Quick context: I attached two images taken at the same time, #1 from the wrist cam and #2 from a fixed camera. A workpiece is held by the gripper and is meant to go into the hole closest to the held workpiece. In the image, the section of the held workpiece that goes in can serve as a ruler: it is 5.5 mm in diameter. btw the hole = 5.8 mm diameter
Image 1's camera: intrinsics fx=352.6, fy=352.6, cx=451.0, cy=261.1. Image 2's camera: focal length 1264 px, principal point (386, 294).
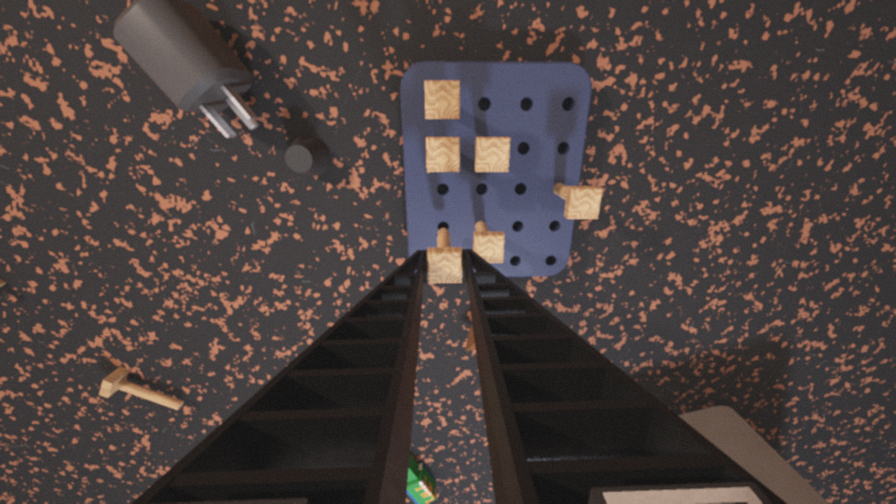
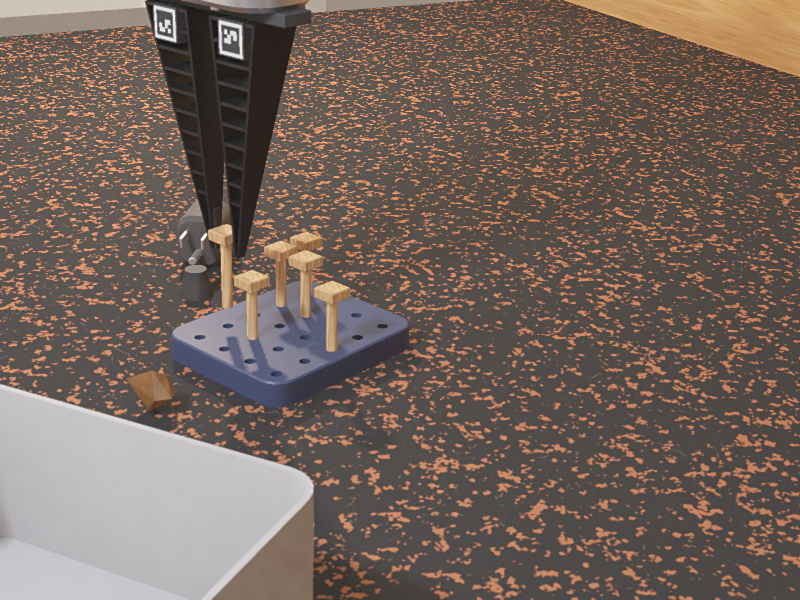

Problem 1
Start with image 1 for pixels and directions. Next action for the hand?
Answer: It's lined up and straight, so push it straight in.

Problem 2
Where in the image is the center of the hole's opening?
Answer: (443, 227)

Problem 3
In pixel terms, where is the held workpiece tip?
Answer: (443, 233)

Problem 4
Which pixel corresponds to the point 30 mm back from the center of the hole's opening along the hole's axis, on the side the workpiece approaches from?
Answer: (443, 246)

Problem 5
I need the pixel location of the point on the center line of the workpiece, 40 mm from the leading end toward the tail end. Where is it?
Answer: (444, 265)

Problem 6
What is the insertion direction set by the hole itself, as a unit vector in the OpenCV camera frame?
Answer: [-0.03, -0.37, 0.93]

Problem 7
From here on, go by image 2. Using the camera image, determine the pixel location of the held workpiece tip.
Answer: (227, 306)

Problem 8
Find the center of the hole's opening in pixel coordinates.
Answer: (228, 325)

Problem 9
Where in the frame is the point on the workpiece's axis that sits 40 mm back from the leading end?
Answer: (225, 234)

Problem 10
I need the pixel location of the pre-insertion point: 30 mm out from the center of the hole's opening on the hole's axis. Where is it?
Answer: (226, 272)

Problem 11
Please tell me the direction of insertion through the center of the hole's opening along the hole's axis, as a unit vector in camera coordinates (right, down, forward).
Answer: [-0.02, 0.91, 0.41]

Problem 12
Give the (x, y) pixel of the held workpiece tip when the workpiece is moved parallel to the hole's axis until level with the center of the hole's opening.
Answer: (228, 326)

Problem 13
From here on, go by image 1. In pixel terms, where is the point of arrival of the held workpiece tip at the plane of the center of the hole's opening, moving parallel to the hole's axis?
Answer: (443, 227)

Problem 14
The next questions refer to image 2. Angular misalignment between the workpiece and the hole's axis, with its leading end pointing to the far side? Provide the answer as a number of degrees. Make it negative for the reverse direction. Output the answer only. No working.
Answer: 0
